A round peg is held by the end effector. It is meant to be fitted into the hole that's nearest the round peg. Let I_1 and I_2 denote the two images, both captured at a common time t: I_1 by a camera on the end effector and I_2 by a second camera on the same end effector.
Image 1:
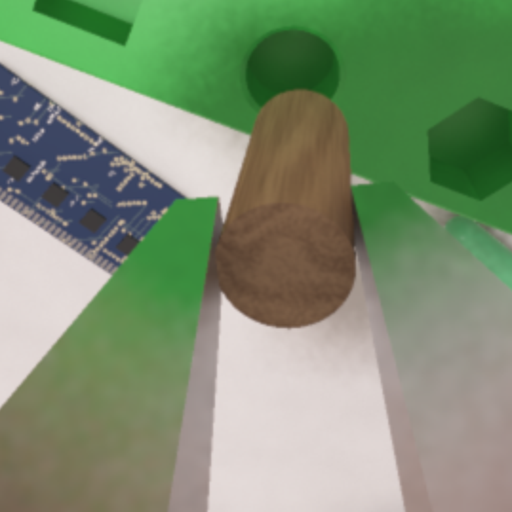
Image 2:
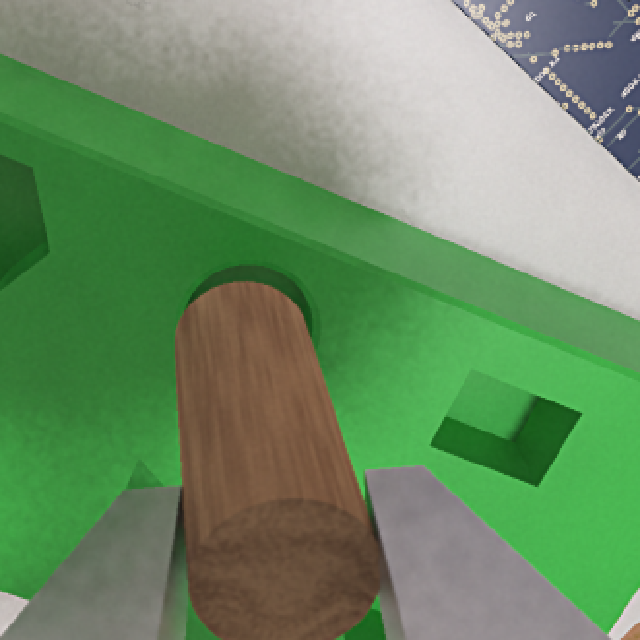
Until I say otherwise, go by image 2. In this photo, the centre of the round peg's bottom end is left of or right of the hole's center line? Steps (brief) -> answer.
Tip at x=241, y=343, hole at x=247, y=329
Gap along the axis ≈ 19.6 mm
Pushed straight in, it lands at x=241, y=297
Its miss has a component of 6.1 px left
Scale that way ≈ 6.09 px/mm
Offset = 6.1 / 6.09 = 1.0 mm
Final answer: Left
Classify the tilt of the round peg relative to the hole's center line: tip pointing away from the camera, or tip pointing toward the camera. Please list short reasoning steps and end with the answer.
Tip at x=241, y=343
50 mm back along its center line: x=283, y=566
If it were straight, that would be at x=240, y=536
The difference has a component of 32.0 px away from the camera
At about 8.45 px/mm, that's 32.0 / 8.45 = 3.8 mm
Its rear end leans asin(3.8 / 50) = 4° that way, so its tip points toward the camera
Final answer: Toward
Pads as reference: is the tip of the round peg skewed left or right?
Left
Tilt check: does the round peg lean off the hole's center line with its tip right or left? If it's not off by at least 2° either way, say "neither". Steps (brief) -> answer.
Tip at x=241, y=343
50 mm back along its center line: x=283, y=566
If it were straight, that would be at x=240, y=536
The difference has a component of 44.0 px right
At about 9.98 px/mm, that's 44.0 / 9.98 = 4.4 mm
Its rear end leans asin(4.4 / 50) = 5° that way, so its tip points left
Final answer: Left
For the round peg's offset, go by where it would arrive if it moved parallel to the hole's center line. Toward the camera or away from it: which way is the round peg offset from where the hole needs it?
Toward
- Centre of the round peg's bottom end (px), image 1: x=300, y=135
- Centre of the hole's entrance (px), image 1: x=292, y=76
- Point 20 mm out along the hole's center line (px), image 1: x=296, y=111
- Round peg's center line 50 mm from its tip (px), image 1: x=285, y=259
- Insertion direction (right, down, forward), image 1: [0.00, -0.36, 0.93]
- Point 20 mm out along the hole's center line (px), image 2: x=248, y=379
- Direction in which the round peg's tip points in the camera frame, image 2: [-0.09, -0.44, 0.89]
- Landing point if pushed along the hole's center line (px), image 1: x=296, y=99
